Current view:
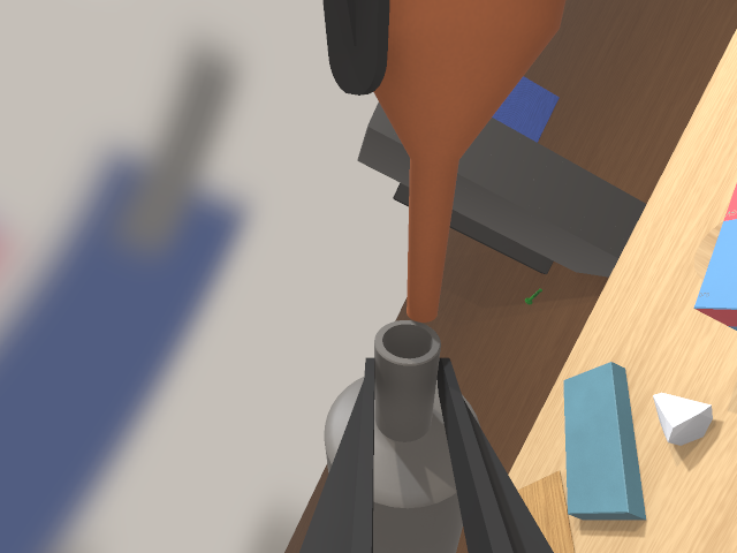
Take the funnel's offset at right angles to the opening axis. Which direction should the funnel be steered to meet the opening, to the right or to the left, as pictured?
It should be steered to the left.
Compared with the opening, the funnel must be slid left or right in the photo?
Left
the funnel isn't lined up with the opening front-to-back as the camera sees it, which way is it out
back, away from the camera
